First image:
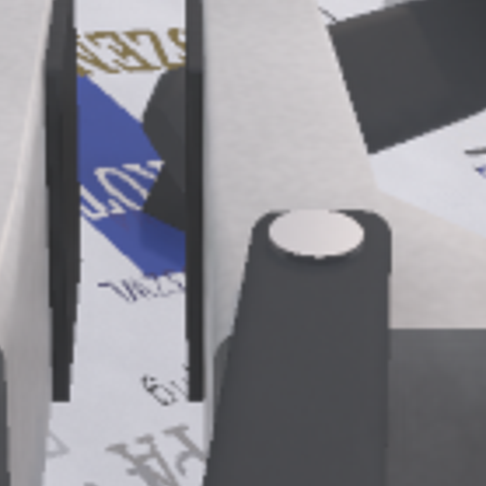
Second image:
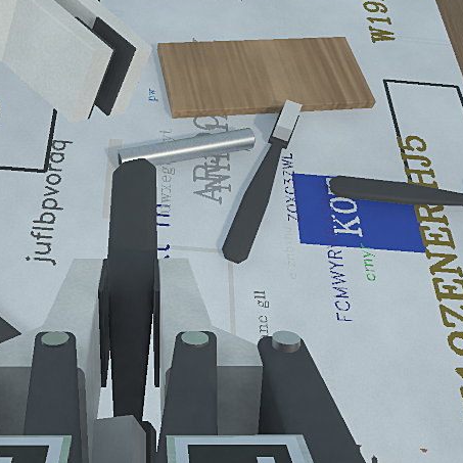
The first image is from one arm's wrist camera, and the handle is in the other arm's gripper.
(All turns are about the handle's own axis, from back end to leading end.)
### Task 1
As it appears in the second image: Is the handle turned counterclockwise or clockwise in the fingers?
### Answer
Counterclockwise

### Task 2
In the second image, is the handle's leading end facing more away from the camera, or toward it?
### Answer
Away

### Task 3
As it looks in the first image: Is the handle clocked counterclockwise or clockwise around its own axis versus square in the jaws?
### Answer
Clockwise

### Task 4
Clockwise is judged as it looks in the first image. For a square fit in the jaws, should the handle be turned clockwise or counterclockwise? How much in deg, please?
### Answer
Counterclockwise, 16°
